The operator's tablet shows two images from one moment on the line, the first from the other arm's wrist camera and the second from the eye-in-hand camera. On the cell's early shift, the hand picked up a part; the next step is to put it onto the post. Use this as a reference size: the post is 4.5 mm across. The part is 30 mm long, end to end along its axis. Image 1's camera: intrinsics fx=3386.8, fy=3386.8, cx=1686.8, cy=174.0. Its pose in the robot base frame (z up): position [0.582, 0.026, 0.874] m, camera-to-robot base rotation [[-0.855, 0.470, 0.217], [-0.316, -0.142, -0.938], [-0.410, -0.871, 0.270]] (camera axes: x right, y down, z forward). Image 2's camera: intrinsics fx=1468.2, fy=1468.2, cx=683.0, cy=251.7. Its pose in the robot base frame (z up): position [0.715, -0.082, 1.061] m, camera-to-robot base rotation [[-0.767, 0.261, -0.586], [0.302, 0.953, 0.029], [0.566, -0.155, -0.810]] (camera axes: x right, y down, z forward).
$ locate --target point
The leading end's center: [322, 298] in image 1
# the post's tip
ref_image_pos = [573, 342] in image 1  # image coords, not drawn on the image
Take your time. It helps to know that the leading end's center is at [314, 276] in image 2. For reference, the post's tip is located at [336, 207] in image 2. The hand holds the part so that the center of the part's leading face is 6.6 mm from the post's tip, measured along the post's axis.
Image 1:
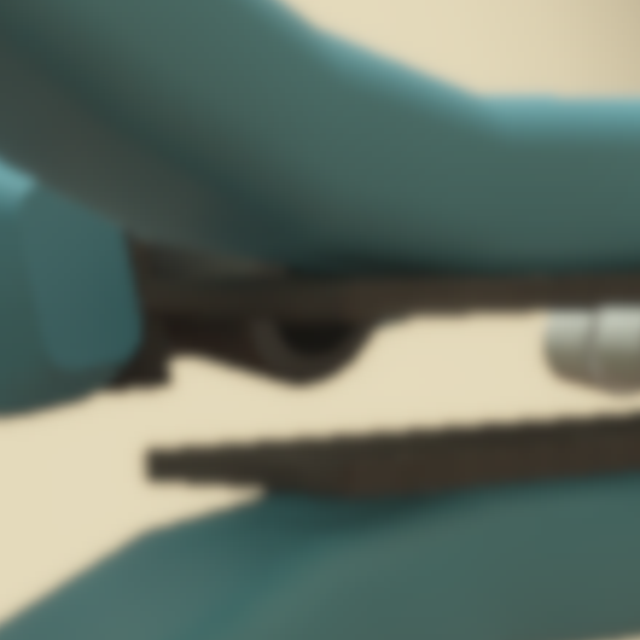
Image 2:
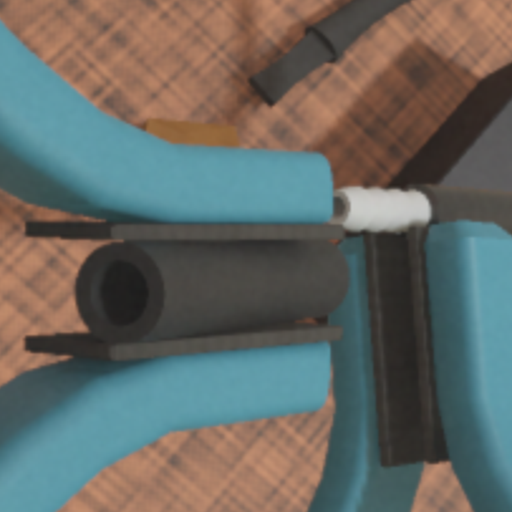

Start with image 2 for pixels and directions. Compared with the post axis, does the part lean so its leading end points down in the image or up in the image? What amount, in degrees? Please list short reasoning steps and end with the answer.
Leading end at [314, 276]
20 mm back along its center line: [192, 287]
If it were straight, that would be at [152, 278]
The difference has a component of 7.3 px down in the image
At about 12.32 px/mm, that's 7.3 / 12.32 = 0.6 mm
Its back end leans asin(0.6 / 20) = 2° that way, so its leading end points up in the image
Answer: up, 2°
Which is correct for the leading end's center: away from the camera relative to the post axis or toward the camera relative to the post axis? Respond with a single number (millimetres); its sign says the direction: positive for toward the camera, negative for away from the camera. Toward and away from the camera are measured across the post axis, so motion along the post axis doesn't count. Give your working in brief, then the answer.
Image 2: leading end at [314, 276], post at [336, 207]
Image 1: leading end at [322, 298], post at [573, 342]
Let g be the gap along the axis, d the offset away from image 2's camera, and s the offset downward in image 2
s ≈ 6.7 mm
In image 2 it looks 1.7 mm out along the axis: 0.63 g + 0.78 d - 0.03 s = 1.7
In image 1 it looks 9.8 mm out along the axis: 0.69 g - 0.15 d + 0.71 s = 9.8
Solving: g = 6.7 mm, d = -2.9 mm
Answer: 2.9
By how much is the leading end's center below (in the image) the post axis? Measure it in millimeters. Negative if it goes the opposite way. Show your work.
Leading end at [314, 276], post at [336, 207]
Gap along the axis ≈ 6.6 mm
Pushed straight on, it lands at [358, 276]
Its miss has a component of 68.4 px down in the image
Scale that way ≈ 10.16 px/mm
Offset = 68.4 / 10.16 = 6.7 mm
Answer: 6.7
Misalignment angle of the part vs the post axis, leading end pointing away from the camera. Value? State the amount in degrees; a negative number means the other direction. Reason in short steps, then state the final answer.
If it were straight, the part would be seen about 40° from end-on
It's seen about 28° from end-on
Its back end leans 40 - 28 = 12° toward the camera, so its leading end points away from the camera
Answer: 12
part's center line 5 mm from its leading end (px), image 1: [234, 273]
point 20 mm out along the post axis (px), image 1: [246, 331]
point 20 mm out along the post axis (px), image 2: [187, 199]
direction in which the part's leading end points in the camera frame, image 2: [0.25, -0.02, 0.97]
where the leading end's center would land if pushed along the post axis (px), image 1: [437, 301]
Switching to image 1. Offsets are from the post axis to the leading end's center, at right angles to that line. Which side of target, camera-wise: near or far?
Near.
